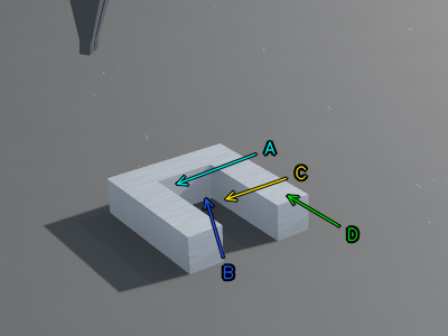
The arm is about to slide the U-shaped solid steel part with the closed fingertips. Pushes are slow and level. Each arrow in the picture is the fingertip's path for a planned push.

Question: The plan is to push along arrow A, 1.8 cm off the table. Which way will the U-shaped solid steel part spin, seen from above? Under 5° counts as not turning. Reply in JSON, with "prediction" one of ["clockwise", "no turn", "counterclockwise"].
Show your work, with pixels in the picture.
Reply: The push goes from [255, 154] to [177, 183].
In the picture, it goes mostly left.
The center of mass is at [200, 200]. Projected to the push's height, it's at [200, 195].
The push's line passes above the center of mass.
Pushing left, above the center of mass, turns it counterclockwise.
Answer: {"prediction": "counterclockwise"}
